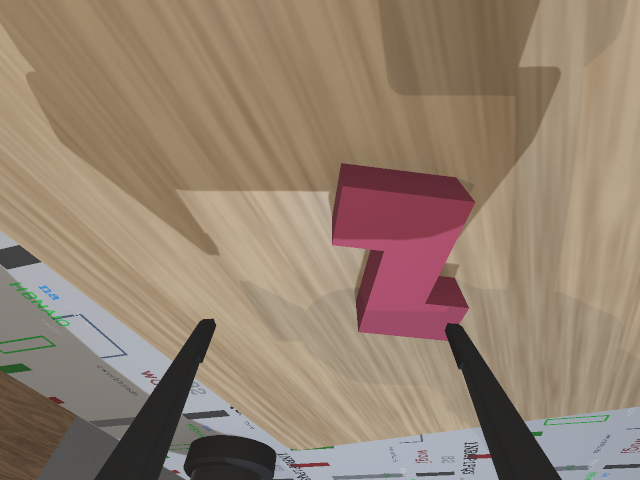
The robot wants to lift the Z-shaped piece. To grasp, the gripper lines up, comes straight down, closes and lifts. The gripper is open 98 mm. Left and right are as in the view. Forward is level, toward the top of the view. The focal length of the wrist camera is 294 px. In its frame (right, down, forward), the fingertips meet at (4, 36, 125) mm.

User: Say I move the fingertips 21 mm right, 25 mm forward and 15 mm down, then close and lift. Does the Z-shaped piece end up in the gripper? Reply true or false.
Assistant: true

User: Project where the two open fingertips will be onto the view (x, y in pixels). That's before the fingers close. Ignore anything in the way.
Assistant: (263, 256) and (501, 259)
